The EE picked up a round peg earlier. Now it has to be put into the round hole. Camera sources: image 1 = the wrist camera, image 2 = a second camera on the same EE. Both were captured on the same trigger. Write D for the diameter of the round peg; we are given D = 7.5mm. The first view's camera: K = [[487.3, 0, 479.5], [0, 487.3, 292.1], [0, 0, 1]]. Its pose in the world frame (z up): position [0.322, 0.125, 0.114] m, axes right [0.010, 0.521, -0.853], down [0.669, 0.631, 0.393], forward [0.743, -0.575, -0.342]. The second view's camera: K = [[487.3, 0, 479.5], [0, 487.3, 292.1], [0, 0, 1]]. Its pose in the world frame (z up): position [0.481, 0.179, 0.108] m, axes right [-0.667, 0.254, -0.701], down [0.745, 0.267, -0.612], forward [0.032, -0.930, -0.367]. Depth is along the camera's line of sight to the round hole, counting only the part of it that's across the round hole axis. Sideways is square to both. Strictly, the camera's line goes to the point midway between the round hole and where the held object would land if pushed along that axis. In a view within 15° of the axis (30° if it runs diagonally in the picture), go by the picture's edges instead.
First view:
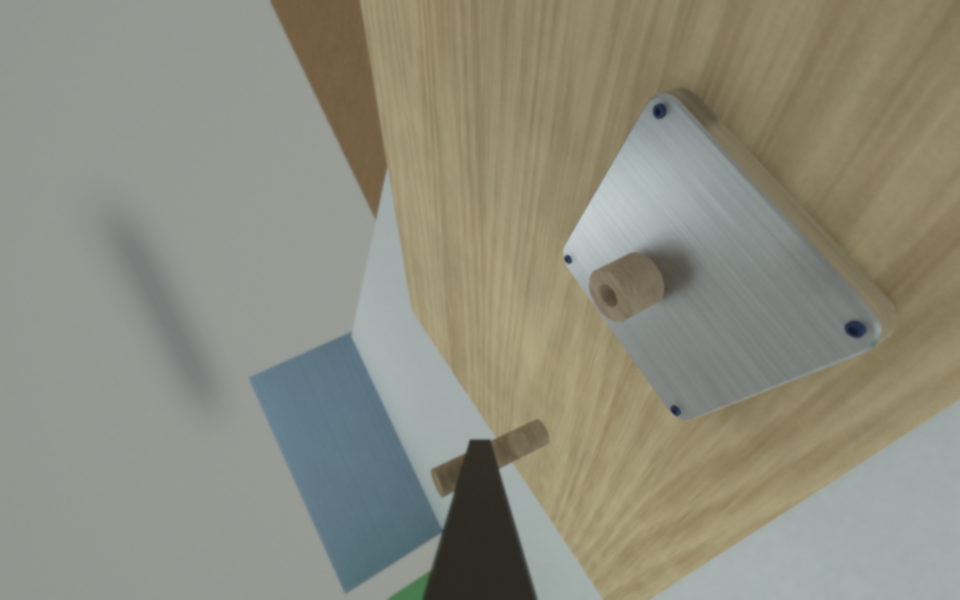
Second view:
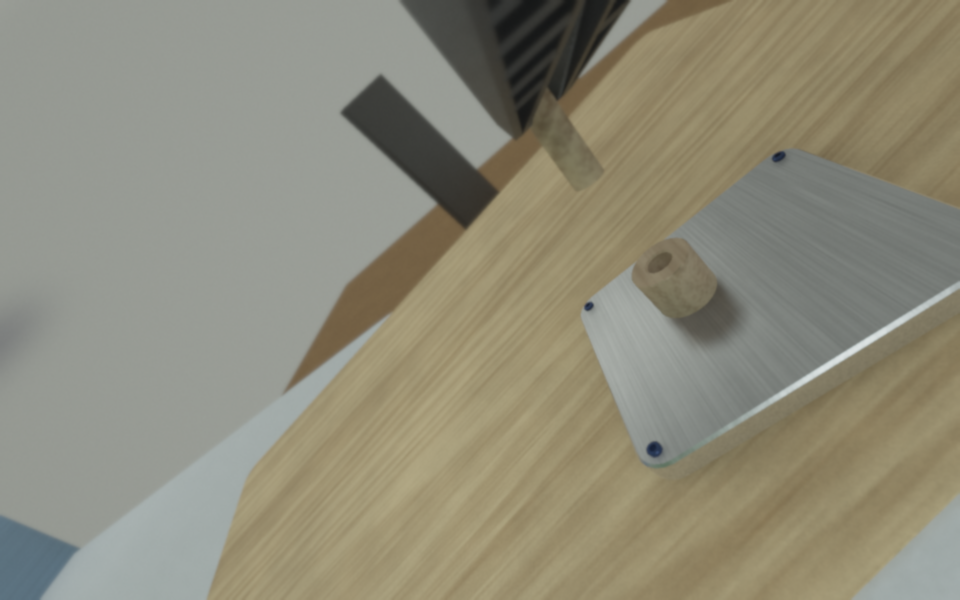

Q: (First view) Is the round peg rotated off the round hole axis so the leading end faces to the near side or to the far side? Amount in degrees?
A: 5° to the far side

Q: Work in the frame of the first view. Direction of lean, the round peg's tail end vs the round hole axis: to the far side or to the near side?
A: near side

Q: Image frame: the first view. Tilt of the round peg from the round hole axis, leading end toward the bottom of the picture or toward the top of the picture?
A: down

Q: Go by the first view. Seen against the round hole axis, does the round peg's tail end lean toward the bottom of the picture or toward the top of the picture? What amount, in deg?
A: 5° up

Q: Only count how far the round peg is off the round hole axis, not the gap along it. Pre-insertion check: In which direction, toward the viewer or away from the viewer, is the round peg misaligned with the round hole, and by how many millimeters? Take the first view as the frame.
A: Toward the viewer, 4.0 mm
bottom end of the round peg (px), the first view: (541,431)
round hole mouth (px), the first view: (607,296)
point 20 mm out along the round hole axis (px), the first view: (559,321)
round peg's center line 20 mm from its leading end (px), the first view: (479,462)
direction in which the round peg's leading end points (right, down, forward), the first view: [0.87, -0.29, 0.40]
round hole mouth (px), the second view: (658,261)
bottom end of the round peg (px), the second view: (589,180)
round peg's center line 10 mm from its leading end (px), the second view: (562,143)
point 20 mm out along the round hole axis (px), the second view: (618,216)
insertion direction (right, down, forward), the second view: [0.70, 0.61, 0.37]
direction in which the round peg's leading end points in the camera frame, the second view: [0.63, 0.70, 0.33]
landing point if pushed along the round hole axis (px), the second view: (698,302)
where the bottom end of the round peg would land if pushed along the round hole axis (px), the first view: (656,361)

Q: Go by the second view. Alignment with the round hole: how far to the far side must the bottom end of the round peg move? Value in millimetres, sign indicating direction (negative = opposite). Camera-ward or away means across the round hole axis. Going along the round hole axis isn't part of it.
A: 25.8

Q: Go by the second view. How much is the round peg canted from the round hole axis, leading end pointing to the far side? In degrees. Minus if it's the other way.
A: -4

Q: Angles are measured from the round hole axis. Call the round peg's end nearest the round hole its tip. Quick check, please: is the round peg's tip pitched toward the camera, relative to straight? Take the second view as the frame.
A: Yes
